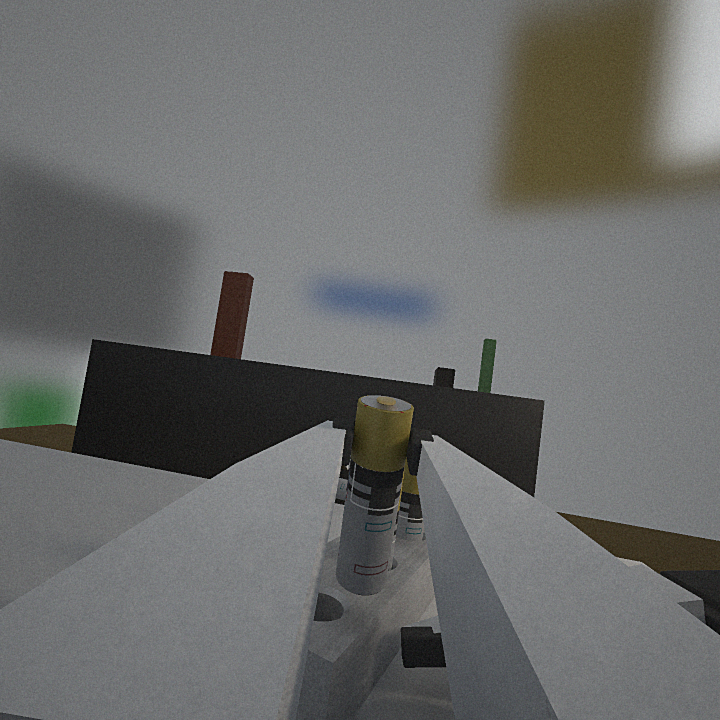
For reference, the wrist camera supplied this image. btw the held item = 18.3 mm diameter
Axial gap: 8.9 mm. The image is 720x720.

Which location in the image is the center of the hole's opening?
(317, 601)
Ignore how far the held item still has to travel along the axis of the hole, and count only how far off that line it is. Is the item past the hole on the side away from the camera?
Yes
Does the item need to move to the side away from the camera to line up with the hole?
No
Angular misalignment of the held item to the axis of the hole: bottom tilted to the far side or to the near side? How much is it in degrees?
14° to the far side
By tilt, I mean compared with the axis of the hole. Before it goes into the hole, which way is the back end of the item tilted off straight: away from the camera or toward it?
The back end is tilted 14° toward the camera.
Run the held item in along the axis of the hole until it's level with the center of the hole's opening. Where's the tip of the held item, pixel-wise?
(357, 602)
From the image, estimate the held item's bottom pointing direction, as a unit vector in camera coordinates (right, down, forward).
[-0.12, 0.98, 0.18]
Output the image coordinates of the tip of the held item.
(360, 576)
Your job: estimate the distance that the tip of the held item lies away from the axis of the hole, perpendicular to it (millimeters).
14.4
